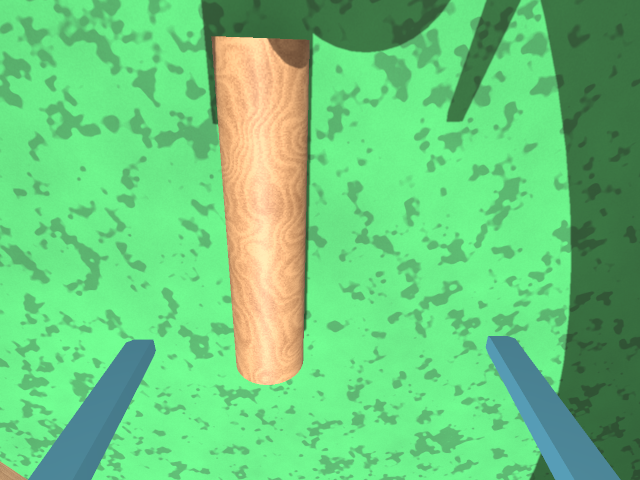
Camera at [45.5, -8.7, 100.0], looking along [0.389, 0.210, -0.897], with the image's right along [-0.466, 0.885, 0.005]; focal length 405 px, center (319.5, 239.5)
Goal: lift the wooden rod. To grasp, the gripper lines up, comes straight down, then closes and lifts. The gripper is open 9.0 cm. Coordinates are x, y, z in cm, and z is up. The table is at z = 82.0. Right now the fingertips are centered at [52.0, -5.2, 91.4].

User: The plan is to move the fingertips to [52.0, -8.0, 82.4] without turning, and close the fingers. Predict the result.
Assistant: It's held firmly, and lifts cleanly.
